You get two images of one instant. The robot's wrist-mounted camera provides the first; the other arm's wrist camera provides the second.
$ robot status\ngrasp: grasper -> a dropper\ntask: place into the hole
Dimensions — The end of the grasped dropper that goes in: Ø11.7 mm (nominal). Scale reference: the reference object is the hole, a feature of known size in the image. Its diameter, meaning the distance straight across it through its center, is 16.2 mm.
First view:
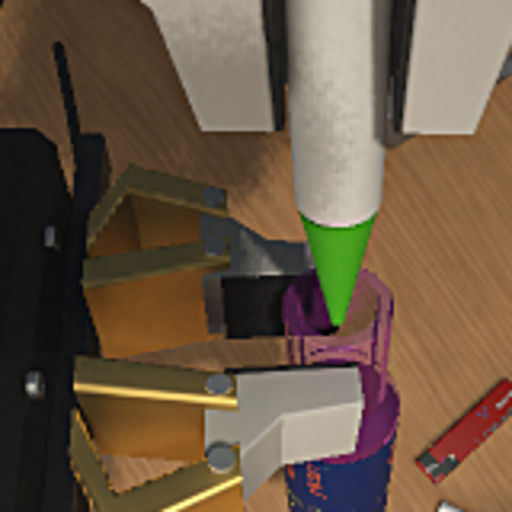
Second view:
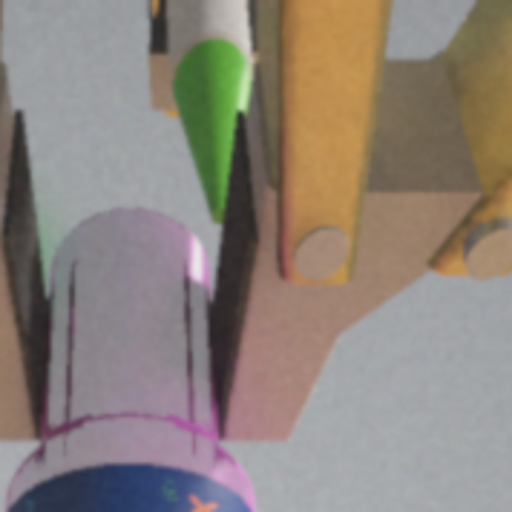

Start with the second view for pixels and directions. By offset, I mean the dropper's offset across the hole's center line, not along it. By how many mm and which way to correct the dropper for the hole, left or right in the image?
12.5 mm left
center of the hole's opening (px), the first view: [338, 303]
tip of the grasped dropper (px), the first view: [337, 320]
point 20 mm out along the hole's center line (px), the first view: [338, 228]
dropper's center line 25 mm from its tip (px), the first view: [338, 210]
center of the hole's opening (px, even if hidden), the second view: [129, 285]
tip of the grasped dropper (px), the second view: [219, 216]
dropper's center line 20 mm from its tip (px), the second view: [213, 117]
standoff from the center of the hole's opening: 10.8 mm
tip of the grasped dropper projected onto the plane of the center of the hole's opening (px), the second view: [223, 275]
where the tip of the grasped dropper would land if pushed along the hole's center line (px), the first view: [337, 356]
